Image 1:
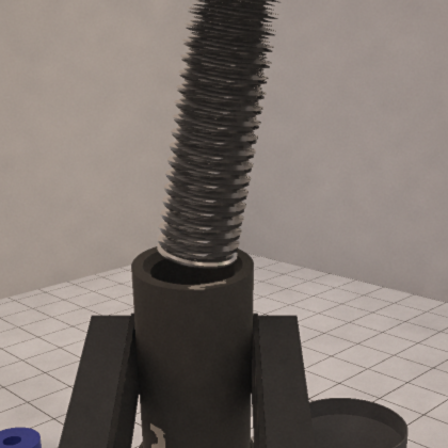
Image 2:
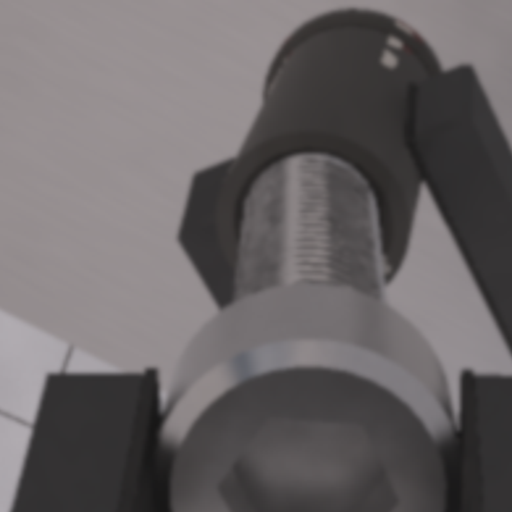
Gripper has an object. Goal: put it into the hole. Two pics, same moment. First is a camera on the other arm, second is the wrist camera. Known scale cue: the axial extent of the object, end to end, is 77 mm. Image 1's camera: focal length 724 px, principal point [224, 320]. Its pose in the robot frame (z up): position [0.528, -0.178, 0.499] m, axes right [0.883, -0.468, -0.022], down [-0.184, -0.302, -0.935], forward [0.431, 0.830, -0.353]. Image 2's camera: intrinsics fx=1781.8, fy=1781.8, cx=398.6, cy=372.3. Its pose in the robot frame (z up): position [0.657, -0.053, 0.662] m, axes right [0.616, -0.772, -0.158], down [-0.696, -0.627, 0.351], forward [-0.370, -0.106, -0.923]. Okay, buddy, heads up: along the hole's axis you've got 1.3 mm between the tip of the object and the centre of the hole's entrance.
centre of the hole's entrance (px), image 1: [192, 263]
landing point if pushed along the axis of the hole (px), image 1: [196, 260]
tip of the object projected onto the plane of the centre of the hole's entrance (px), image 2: [312, 211]
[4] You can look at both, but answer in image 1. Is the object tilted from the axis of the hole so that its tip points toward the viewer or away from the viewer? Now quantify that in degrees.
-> toward, 1.4°
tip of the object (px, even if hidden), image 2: [311, 215]
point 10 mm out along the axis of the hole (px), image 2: [301, 257]
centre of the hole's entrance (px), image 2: [313, 224]
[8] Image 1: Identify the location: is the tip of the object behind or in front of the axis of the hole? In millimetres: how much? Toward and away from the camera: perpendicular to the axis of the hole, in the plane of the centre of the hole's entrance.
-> behind, 1.5 mm
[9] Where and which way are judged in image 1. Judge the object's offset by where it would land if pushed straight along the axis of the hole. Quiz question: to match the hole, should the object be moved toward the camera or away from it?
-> Toward it
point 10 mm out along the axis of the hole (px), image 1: [191, 214]
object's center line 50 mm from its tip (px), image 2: [309, 369]
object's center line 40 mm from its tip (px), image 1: [229, 34]
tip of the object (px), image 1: [196, 254]
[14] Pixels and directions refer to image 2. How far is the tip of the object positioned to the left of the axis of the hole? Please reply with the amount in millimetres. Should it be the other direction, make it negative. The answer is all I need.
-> +0.5
